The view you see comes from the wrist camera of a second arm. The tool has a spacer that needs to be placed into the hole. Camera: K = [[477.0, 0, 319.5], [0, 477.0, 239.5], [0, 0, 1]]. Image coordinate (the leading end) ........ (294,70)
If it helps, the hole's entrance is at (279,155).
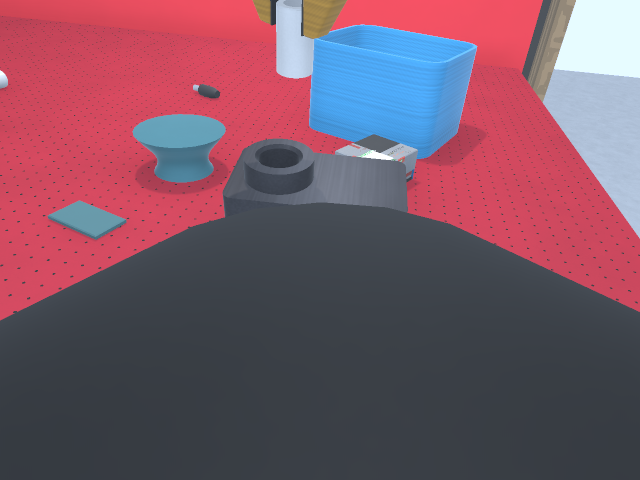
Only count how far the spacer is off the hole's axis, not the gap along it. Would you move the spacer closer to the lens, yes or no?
Yes
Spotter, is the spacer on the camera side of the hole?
No
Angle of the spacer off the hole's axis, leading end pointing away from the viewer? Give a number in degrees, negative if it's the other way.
3
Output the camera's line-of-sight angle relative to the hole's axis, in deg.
60°
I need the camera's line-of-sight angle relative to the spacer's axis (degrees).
67°
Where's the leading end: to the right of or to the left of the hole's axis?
right
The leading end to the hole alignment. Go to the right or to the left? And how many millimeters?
left, 7.2 mm
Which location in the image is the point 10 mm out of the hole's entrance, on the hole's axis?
(278,137)
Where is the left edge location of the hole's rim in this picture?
(258,155)
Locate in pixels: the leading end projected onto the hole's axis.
(278,75)
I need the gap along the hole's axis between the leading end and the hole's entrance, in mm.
40.2 mm
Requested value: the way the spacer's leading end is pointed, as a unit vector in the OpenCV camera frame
[-0.05, 0.74, 0.67]
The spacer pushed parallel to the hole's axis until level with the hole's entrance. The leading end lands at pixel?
(293,149)
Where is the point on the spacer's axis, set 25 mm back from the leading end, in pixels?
(295,12)
